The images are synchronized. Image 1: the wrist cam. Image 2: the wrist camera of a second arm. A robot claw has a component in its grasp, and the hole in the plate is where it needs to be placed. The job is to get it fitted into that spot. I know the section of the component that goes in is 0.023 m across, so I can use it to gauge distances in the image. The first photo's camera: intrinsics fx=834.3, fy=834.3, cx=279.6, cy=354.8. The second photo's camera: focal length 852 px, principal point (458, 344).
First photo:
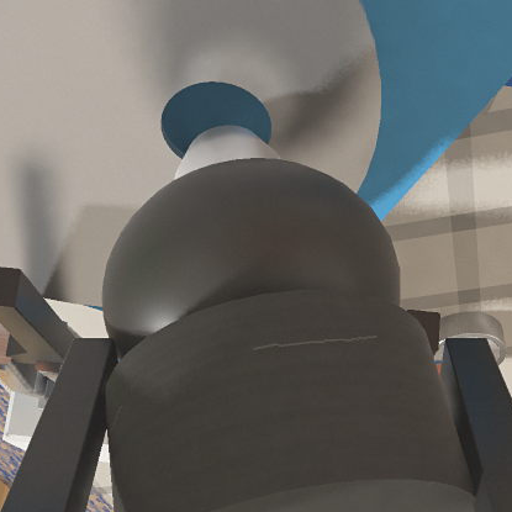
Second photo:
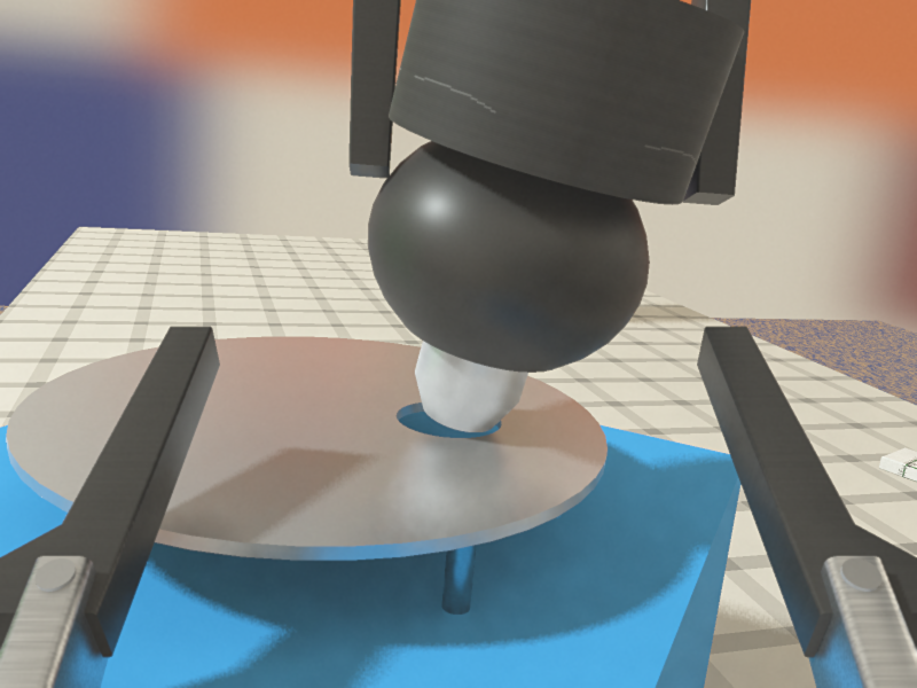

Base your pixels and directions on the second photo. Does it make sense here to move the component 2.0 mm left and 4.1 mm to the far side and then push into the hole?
Not yet. Tilt the component's tail end 11° left and 5° to the far side, pivoting on its tip. Then make that move, and guide it straight in.

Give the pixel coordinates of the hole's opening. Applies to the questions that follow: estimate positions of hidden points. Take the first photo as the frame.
(216, 128)

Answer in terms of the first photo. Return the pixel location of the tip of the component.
(224, 153)

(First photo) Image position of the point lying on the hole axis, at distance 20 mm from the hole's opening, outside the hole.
(211, 195)

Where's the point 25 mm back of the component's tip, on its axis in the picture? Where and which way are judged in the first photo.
(242, 246)

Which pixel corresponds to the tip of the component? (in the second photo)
(458, 414)

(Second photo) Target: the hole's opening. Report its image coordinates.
(449, 418)

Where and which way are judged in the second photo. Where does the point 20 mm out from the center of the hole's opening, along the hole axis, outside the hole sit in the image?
(456, 330)

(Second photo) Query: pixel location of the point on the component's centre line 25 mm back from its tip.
(490, 306)

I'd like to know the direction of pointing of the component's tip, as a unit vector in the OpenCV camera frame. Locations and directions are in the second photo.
[-0.26, 0.91, 0.33]

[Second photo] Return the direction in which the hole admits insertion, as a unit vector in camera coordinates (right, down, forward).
[-0.08, 0.96, 0.25]

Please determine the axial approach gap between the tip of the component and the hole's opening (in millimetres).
2.7

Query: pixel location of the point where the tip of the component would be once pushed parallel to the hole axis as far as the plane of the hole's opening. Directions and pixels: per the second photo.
(457, 425)

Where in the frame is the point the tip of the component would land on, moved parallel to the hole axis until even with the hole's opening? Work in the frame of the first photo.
(225, 144)

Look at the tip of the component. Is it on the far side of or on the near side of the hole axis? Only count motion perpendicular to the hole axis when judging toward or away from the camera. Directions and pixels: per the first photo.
far side

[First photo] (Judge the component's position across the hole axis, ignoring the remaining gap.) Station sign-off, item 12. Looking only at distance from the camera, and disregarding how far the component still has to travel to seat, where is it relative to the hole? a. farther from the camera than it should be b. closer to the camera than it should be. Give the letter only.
a

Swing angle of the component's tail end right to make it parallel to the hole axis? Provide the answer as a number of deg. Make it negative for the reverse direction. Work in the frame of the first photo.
-11

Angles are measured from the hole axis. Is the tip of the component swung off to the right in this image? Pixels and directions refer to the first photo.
No.
